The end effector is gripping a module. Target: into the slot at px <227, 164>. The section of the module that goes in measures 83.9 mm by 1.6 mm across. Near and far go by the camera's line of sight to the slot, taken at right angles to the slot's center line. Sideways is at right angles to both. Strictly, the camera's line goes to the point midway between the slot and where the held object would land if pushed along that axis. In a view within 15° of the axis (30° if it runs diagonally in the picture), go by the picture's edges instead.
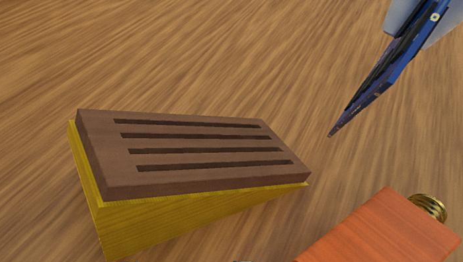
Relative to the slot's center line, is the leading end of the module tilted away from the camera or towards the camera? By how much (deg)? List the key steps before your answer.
If it were straight, the module would be seen about 74° from end-on
It's seen about 106° from end-on
Its back end leans 106 - 74 = 32° away from the camera, so its leading end points towards the camera
So: towards, 32 degrees

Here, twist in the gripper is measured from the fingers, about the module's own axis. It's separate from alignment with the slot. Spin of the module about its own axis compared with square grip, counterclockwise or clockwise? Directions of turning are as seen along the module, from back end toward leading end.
counterclockwise

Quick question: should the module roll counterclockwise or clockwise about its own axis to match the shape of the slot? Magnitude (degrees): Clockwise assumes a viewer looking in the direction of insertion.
clockwise, 31 degrees

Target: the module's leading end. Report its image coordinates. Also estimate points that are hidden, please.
(348, 119)

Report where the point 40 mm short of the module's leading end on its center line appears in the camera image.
(414, 22)

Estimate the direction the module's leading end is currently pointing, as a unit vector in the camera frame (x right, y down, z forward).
[-0.54, 0.84, 0.06]

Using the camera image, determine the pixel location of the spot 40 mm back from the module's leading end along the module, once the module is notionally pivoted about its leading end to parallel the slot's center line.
(436, 7)
